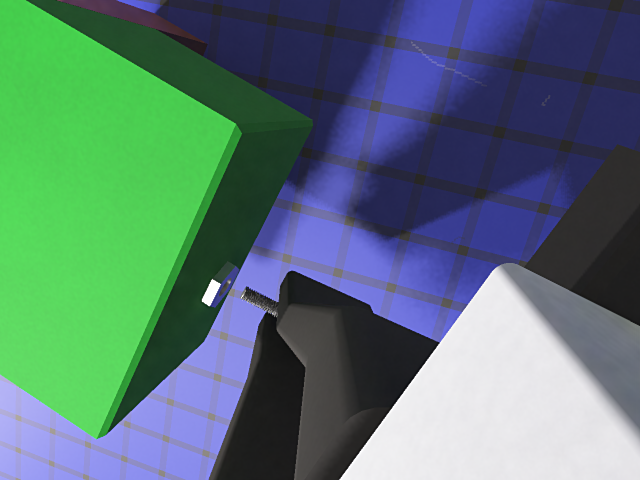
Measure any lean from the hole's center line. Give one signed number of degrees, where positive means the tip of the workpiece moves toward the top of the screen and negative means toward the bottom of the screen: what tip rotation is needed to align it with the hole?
5

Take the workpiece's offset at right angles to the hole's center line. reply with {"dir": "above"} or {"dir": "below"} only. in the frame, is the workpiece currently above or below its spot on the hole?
{"dir": "above"}

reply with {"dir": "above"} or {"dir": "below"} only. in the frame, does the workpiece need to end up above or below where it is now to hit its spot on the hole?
{"dir": "below"}

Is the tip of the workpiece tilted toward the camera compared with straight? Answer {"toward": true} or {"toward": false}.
{"toward": true}

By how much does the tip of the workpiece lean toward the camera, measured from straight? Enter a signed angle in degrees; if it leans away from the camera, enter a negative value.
15°
